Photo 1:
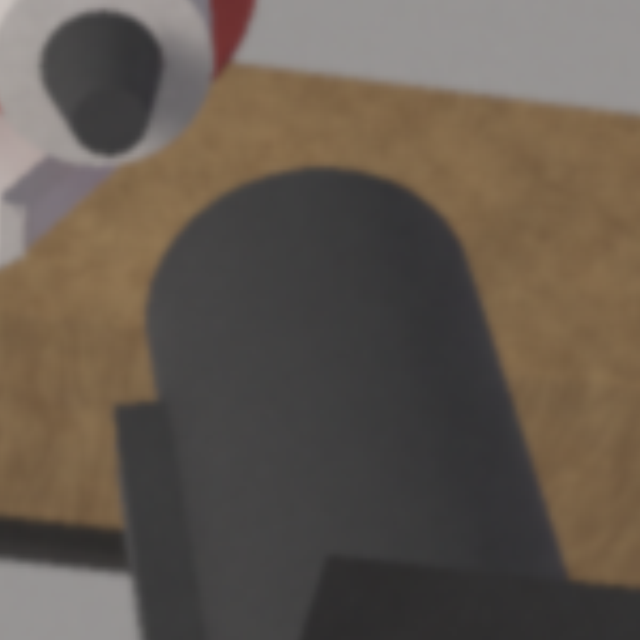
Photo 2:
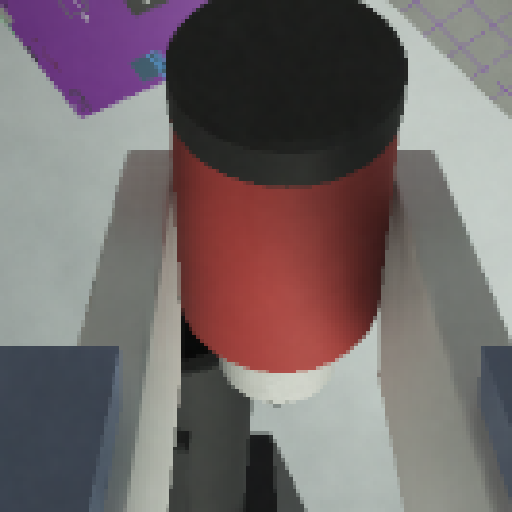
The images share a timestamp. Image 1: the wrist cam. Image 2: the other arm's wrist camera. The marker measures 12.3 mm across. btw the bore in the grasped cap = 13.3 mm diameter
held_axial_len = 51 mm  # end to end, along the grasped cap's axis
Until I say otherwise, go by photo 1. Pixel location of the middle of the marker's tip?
(110,122)

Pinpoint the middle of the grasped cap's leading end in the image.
(309,307)

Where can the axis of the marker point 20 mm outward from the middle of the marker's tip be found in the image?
(141,334)

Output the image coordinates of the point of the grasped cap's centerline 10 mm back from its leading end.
(336,420)

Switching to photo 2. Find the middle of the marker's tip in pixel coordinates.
(277,388)

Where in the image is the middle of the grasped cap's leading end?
(177,304)

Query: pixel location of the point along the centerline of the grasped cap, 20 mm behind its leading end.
(177,409)

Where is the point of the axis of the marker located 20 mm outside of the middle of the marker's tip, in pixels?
(274,493)

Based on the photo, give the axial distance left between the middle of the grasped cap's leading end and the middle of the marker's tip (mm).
0 mm

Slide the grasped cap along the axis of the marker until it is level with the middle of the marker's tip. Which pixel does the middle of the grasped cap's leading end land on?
(177,301)

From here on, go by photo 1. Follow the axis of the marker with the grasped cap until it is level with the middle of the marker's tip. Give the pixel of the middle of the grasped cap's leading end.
(308,303)

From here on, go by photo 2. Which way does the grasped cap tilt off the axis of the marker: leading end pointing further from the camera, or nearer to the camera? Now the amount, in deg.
Nearer, 0.7 degrees

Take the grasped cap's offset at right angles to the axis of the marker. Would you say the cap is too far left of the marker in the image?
Yes

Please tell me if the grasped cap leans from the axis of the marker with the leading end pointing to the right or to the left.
Right

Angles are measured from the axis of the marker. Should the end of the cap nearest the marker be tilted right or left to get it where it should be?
left

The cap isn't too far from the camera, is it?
Yes, it is.

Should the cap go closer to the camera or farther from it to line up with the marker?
Closer
